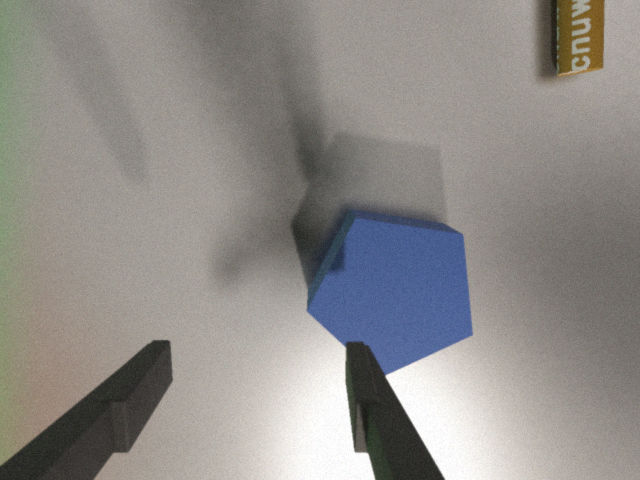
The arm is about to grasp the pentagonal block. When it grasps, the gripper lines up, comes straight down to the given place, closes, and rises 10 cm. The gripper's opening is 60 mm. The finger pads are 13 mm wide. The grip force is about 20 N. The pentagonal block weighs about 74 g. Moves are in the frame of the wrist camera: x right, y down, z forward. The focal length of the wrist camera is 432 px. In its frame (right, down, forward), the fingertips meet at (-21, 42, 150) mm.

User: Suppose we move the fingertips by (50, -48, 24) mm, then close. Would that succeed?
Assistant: Yes

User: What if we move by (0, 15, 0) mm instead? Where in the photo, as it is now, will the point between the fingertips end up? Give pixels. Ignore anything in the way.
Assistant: (259, 405)

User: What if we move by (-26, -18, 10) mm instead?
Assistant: (193, 305)

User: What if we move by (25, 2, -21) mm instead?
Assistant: (331, 387)

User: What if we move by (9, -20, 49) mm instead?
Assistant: (293, 289)

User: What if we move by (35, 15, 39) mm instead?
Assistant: (352, 370)

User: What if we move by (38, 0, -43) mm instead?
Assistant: (385, 412)

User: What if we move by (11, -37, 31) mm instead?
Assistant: (295, 252)
